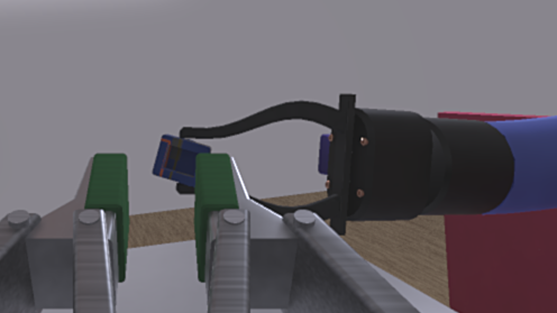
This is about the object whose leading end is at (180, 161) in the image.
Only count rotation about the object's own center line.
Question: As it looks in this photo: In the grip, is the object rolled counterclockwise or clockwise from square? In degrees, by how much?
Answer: Clockwise, 12°
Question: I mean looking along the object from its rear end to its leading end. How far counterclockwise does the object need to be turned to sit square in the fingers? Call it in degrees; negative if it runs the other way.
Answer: -12
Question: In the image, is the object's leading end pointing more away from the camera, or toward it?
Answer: Toward
